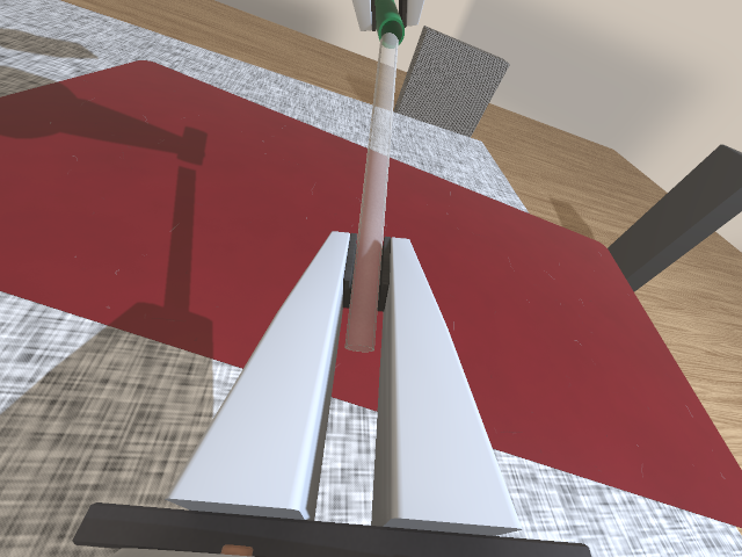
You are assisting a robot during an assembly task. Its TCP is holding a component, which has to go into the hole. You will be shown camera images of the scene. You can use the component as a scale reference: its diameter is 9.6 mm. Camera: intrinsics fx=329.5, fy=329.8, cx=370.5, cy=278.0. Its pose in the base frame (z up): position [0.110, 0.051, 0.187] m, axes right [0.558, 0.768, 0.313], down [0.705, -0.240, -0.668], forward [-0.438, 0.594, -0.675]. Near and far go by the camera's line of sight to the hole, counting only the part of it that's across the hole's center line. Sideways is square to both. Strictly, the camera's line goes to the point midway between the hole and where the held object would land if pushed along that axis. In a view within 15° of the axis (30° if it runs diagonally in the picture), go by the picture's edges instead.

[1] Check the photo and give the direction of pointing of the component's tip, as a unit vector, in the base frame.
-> [-0.77, 0.53, 0.35]
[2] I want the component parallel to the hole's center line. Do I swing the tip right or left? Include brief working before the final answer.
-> Tip at (389, 42)
50 mm back along its center line: (382, 108)
If it were straight, that would be at (403, 89)
The difference has a component of 25.8 px left
At about 2.29 px/mm, that's 25.8 / 2.29 = 11.3 mm
Its back end leans asin(11.3 / 50) = 13° that way, so its tip points right
Final answer: left
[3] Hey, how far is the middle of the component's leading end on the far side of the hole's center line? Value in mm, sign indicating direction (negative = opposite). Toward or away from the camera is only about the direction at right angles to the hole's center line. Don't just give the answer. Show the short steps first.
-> Tip at (389, 42), hole at (391, 33)
Gap along the axis ≈ 8.6 mm
Pushed straight in, it lands at (387, 36)
Its miss has a component of 0.3 px to the far side
Scale that way ≈ 2.09 px/mm
Offset = 0.3 / 2.09 = 0.1 mm
Final answer: +0.1
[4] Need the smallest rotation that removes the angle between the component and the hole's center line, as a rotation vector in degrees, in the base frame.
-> [-5, -12, 6]
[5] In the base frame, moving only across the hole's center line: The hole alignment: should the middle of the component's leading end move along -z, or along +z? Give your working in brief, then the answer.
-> Move right ≈ 2.5 mm, along [0.43, 0.62, 0.66]
Move to the far side ≈ -0.1 mm, along [0.22, 0.63, -0.74]
z: 2.5 × 0.66 + -0.1 × -0.74 = 1.7 mm
Final answer: +z
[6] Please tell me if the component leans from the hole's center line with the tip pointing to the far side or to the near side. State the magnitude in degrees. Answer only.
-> near side, 6°
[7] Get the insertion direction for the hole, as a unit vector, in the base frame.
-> [-0.88, 0.46, 0.13]
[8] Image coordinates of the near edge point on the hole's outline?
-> (387, 21)
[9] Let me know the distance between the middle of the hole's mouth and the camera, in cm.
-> 22.1 cm
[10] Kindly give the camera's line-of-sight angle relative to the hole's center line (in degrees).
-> 20°
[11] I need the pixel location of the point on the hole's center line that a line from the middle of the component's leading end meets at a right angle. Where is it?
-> (393, 40)
